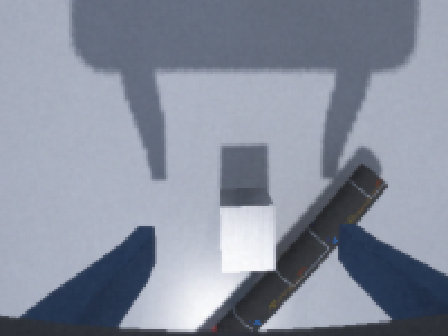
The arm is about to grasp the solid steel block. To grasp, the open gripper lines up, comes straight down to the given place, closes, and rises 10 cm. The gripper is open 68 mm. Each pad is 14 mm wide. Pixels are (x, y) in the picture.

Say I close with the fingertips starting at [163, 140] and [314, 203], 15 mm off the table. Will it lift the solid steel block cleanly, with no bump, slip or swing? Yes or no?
No
